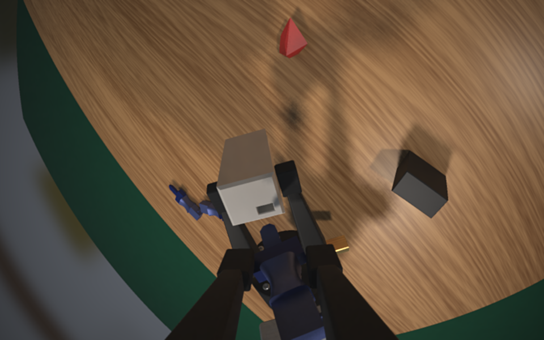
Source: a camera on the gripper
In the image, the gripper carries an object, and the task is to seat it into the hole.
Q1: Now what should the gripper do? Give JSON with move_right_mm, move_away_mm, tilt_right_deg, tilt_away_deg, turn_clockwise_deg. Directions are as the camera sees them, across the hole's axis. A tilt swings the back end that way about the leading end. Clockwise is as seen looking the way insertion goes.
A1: {"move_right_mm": 0.4, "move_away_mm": -4.2, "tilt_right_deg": -8, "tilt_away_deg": 2, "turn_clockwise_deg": 7}
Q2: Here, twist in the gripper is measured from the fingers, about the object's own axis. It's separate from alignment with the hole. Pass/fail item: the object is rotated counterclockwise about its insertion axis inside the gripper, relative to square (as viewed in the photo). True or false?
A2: True
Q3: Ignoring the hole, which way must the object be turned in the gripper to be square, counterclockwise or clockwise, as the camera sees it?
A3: It must be turned clockwise in the gripper.
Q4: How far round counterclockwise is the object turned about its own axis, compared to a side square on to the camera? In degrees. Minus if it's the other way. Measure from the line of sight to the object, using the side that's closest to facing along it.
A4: 7
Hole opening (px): [265, 208]
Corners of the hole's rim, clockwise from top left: [256, 207], [272, 203], [274, 210], [259, 214]
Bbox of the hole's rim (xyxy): [256, 203, 274, 214]
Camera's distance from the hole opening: 12.4 cm
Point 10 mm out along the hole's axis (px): [267, 222]
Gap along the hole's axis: 0.0073 m
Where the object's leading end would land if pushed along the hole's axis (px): [265, 216]
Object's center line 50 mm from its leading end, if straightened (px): [278, 324]
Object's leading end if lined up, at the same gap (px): [266, 218]
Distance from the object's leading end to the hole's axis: 0.0042 m
